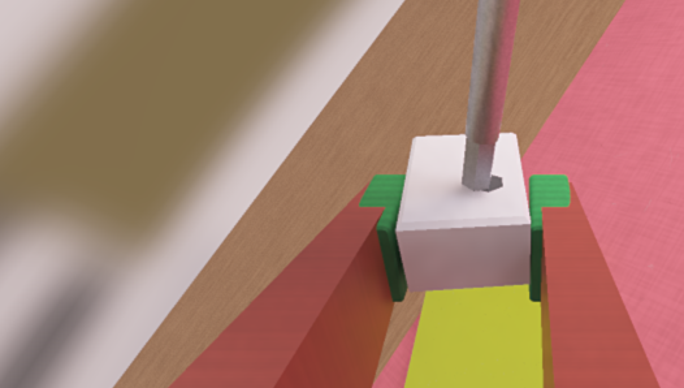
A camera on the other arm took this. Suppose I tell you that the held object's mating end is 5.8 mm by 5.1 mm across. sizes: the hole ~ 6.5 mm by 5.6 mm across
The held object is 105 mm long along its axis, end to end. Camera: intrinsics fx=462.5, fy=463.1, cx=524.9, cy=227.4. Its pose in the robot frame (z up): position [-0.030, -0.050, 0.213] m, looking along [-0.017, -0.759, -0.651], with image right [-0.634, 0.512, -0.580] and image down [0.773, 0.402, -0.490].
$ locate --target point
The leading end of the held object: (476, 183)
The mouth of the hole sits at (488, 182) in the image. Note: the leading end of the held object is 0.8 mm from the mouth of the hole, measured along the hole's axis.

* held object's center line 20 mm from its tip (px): (489, 79)
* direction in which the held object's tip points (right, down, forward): [-0.17, 0.75, 0.63]
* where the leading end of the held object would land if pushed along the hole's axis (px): (476, 187)
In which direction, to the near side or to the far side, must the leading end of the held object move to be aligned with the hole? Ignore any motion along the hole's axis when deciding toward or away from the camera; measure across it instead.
far side
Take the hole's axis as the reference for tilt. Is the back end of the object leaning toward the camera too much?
Yes
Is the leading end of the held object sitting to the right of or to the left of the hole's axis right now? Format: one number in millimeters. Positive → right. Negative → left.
-2
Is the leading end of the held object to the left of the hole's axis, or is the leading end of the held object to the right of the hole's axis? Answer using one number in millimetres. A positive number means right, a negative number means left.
-2
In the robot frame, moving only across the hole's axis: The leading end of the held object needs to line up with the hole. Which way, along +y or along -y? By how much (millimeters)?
0 mm
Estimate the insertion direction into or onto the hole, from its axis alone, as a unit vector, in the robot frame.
[0.59, -0.18, -0.79]
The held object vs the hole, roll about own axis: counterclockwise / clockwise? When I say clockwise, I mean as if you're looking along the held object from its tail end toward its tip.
clockwise
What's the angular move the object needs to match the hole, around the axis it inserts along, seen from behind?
10 degrees counterclockwise
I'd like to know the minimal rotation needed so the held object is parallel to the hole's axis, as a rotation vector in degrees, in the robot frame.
[5, 8, 2]
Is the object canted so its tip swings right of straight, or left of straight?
Left
